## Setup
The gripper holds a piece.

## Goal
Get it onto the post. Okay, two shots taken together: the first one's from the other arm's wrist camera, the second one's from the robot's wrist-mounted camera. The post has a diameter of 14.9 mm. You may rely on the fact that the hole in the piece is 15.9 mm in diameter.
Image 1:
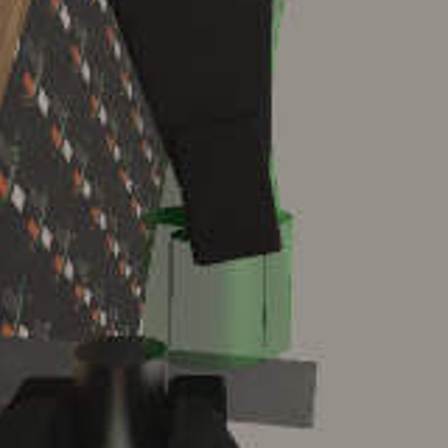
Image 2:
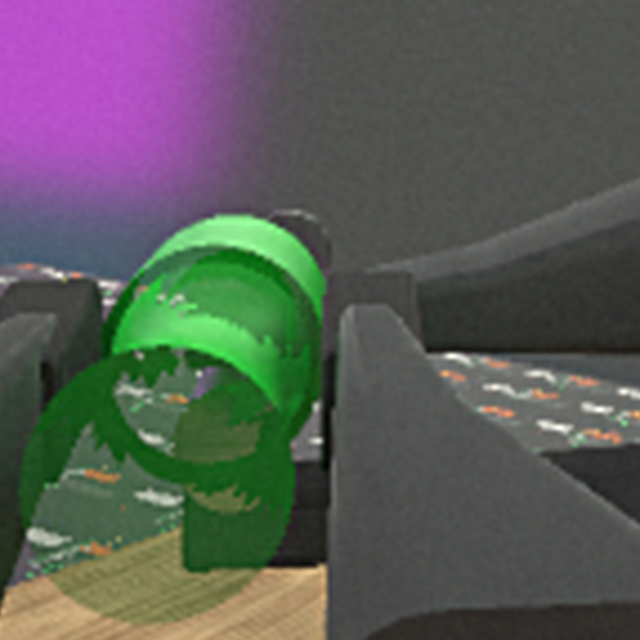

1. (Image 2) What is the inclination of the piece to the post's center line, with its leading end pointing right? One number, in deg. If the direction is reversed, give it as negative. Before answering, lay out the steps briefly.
Leading end at (231, 316)
50 mm back along its center line: (172, 449)
If it were straight, that would be at (172, 449)
The difference has a component of 0.0 px right
At about 11.93 px/mm, that's 0.0 / 11.93 = 0.0 mm
Its tail end leans asin(0.0 / 50) = 0° that way
=> 0
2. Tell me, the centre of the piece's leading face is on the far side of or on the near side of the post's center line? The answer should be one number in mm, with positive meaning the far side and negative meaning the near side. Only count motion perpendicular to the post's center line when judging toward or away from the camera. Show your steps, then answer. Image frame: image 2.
Image 2: leading end at (231, 316), post at (232, 448)
Image 1: leading end at (217, 342), post at (120, 349)
Let g be the gap along the axis, d the offset away from image 2's camera, and s the offset to the right in image 2
s ≈ -5.6 mm
In image 2 it looks -14.0 mm out along the axis: 0.31 g + 0.95 d + 0.05 s = -14.0
In image 1 it looks 0.4 mm out along the axis: 0.95 g + 0.15 d - 0.29 s = 0.4
Solving: g = 1.0 mm, d = -14.8 mm
=> -14.8
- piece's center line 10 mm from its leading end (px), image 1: (218, 283)
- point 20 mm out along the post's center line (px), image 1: (121, 229)
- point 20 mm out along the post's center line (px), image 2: (214, 509)
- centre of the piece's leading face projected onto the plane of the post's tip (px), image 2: (231, 314)
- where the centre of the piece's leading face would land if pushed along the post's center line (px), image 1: (217, 348)
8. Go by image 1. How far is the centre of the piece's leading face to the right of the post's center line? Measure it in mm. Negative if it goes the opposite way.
15.8
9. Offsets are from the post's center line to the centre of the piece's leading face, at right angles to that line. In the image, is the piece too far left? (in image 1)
No
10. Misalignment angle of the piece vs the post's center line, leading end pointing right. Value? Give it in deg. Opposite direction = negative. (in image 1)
0
